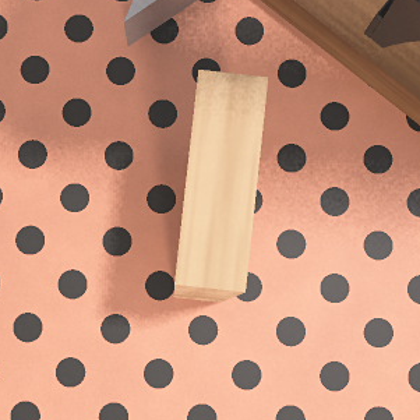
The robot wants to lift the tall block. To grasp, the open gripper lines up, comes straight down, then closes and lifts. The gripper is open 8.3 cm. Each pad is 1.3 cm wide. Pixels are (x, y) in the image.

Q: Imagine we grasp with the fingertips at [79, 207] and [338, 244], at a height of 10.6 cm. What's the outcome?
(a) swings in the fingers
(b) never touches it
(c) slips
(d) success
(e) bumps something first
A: d
